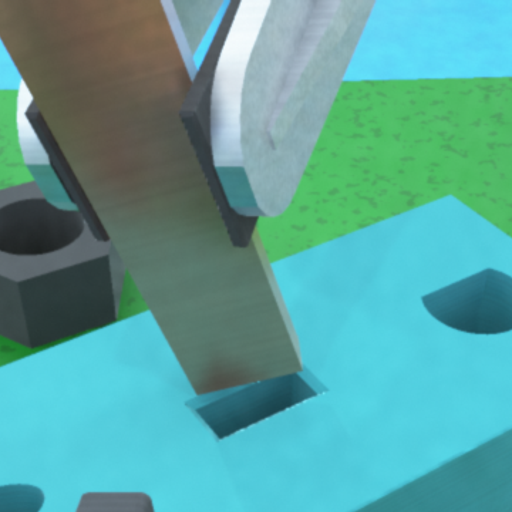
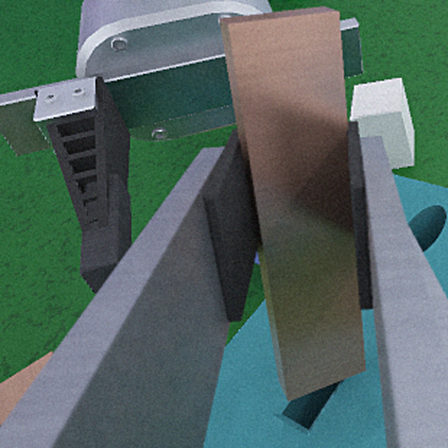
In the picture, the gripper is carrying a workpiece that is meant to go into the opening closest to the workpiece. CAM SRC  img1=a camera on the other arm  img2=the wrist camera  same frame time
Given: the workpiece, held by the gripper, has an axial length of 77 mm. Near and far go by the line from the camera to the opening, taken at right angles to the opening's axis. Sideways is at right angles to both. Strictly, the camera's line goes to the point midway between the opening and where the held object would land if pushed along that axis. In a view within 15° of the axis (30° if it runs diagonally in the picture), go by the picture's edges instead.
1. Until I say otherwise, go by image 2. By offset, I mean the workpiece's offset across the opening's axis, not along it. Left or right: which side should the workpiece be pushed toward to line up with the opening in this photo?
left
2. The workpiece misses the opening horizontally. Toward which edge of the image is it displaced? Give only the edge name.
right
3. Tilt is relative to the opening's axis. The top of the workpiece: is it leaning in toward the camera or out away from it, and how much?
Out away from the camera, 9 degrees
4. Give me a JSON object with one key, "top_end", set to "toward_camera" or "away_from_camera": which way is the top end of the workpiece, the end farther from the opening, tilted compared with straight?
{"top_end": "away_from_camera"}
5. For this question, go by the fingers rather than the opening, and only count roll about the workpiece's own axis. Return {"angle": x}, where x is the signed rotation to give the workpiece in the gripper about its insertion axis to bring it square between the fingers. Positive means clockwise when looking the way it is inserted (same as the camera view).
{"angle": 22}
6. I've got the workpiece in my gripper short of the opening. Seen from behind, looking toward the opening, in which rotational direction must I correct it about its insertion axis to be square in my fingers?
Clockwise
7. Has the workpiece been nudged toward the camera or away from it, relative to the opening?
Toward it
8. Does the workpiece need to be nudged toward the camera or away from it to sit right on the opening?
Away from it
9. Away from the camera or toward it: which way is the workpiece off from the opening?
toward
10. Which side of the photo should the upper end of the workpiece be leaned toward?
The left.
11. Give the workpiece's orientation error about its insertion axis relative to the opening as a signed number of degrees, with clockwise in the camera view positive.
29°
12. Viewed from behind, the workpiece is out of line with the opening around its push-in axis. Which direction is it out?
Clockwise
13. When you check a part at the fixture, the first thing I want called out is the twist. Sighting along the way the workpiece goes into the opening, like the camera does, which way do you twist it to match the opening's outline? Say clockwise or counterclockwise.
counterclockwise
